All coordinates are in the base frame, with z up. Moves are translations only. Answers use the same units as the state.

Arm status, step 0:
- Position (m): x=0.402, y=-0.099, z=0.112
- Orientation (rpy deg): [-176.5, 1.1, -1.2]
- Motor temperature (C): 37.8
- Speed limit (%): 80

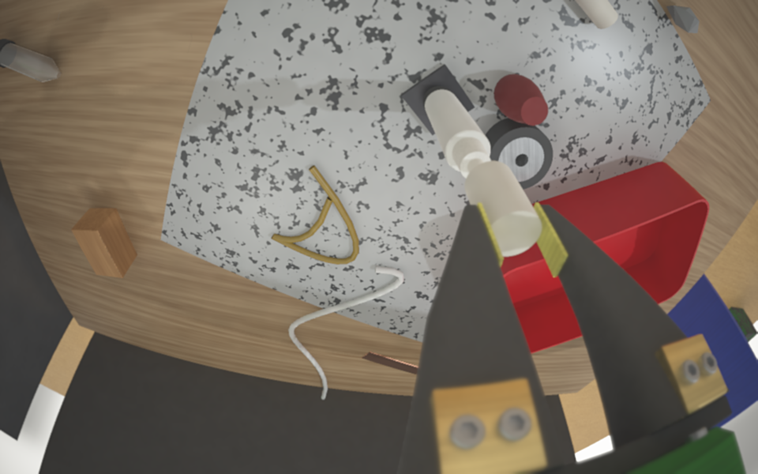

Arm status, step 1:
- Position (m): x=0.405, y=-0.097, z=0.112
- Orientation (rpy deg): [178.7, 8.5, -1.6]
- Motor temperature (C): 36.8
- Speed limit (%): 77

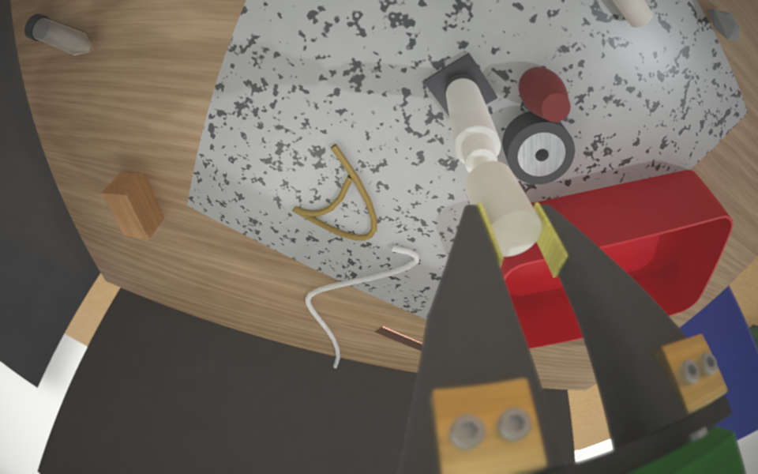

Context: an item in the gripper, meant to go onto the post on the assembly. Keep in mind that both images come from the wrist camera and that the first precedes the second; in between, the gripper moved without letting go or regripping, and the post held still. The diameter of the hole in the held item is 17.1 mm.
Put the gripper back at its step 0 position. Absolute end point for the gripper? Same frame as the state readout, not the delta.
x=0.402, y=-0.099, z=0.112
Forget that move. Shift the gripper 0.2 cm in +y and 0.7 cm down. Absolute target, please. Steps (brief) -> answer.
Now at x=0.405, y=-0.097, z=0.112
Move by x=0.000, y=0.002, z=-0.007
x: 0.405 + 0.000 = 0.405
y: -0.097 + 0.002 = -0.095
z: 0.112 - 0.007 = 0.105
Final answer: x=0.405, y=-0.095, z=0.105
